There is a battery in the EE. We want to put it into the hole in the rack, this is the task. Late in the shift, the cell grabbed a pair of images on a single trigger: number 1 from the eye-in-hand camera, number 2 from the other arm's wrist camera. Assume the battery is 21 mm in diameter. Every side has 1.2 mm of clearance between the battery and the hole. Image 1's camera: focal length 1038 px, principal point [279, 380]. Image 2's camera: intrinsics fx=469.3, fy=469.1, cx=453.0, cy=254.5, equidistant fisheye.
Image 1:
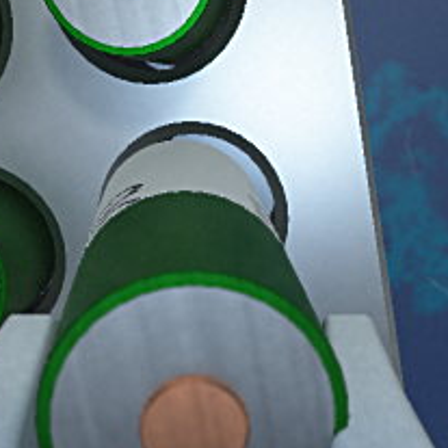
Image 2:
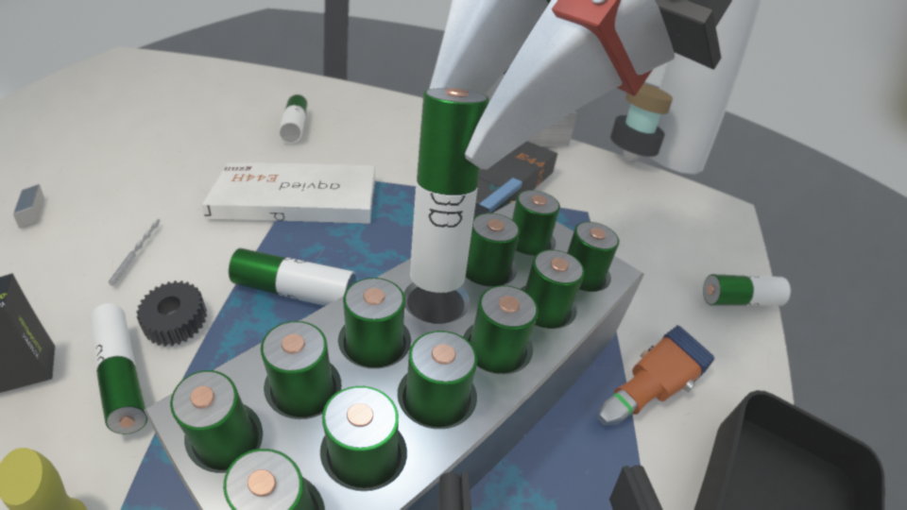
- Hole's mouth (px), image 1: [193, 219]
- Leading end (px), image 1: [181, 221]
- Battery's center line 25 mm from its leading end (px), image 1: [184, 266]
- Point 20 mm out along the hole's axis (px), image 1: [180, 239]
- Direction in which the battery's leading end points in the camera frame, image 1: [-0.10, -0.34, 0.94]
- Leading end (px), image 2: [437, 276]
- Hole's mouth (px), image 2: [436, 299]
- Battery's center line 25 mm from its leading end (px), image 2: [443, 219]
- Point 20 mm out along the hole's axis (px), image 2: [441, 261]
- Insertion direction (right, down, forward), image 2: [-0.11, 0.77, 0.63]
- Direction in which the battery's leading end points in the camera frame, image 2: [-0.10, 0.84, 0.53]
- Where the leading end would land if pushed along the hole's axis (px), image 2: [434, 301]
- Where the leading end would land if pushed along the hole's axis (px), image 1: [189, 210]

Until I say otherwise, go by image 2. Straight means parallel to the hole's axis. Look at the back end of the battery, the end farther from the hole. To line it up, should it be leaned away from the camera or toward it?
Toward it

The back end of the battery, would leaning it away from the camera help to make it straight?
No

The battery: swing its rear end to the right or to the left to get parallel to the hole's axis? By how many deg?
1° right

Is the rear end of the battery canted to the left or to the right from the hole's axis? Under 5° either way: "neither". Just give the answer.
neither

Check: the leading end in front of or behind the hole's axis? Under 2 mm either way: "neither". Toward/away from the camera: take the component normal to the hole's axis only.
neither

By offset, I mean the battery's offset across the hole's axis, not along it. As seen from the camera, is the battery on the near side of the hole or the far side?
near
